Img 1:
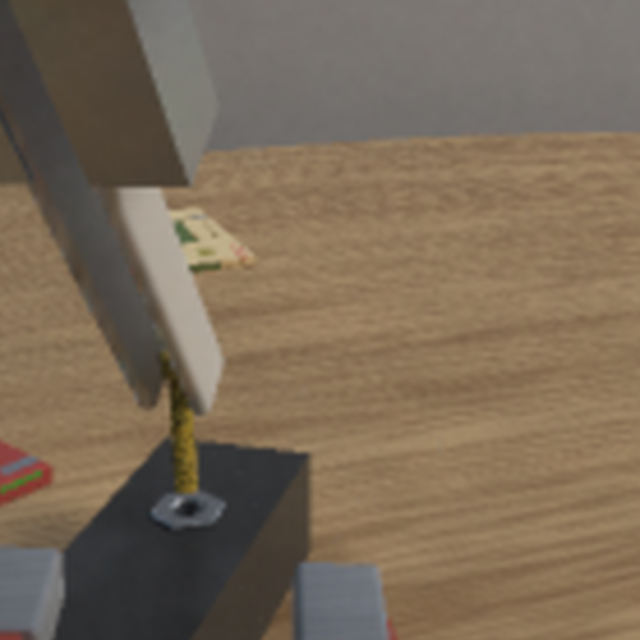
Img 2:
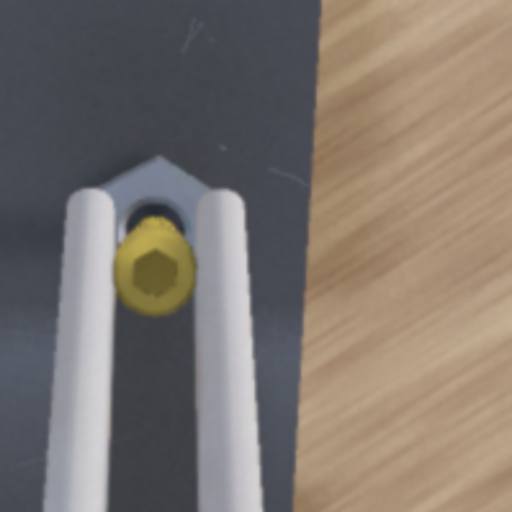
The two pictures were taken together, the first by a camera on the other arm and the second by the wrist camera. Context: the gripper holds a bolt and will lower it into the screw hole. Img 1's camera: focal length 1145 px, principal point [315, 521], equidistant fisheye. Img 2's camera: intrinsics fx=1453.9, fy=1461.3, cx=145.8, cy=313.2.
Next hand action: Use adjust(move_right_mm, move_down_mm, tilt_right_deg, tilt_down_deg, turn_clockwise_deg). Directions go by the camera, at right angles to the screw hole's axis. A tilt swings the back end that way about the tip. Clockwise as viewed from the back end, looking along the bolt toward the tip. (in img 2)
adjust(0.0, -0.1, 0, 0, 0)
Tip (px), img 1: [186, 489]
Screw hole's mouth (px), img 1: [187, 507]
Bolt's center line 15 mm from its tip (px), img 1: [181, 411]
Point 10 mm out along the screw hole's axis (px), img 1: [184, 456]
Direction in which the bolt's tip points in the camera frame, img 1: [0.00, 0.87, 0.50]
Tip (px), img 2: [154, 238]
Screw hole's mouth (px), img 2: [154, 233]
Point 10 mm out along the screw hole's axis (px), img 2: [154, 244]
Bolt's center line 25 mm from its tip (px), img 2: [154, 272]
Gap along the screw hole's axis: 3.7 mm
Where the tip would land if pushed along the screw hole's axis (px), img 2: [154, 235]
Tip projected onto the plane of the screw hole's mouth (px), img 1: [187, 507]
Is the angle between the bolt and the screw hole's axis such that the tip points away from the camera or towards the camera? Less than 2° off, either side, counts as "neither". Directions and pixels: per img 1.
neither
